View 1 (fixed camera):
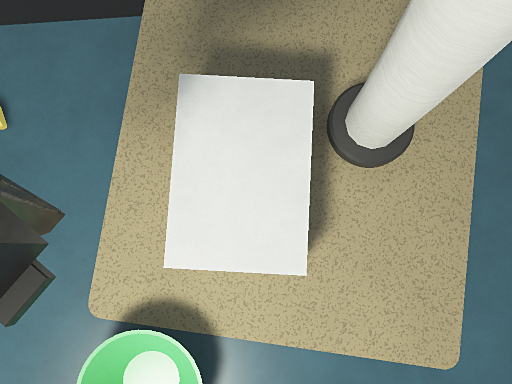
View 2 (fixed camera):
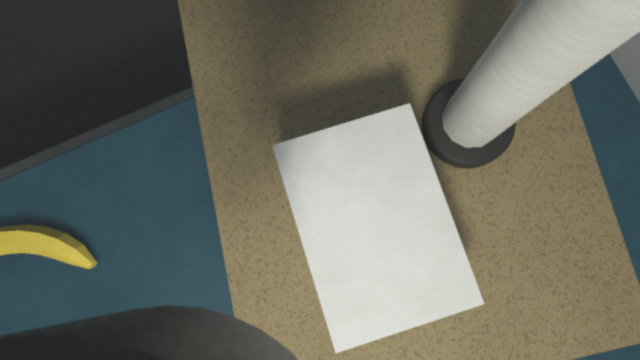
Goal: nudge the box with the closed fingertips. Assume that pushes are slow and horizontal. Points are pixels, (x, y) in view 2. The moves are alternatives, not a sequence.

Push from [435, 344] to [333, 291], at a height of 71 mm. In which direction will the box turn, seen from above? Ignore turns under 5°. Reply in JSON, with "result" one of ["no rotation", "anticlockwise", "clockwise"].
{"result": "clockwise"}

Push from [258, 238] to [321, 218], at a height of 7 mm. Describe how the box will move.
It slides, and turns clockwise by about 15° (seen from above).

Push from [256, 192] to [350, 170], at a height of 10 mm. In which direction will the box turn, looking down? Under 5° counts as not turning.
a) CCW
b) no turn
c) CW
c

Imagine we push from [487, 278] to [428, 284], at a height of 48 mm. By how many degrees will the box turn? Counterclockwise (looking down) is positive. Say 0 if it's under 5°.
-17

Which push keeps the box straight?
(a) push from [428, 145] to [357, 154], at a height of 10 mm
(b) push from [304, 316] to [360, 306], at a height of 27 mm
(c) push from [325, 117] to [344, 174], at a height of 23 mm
(c)
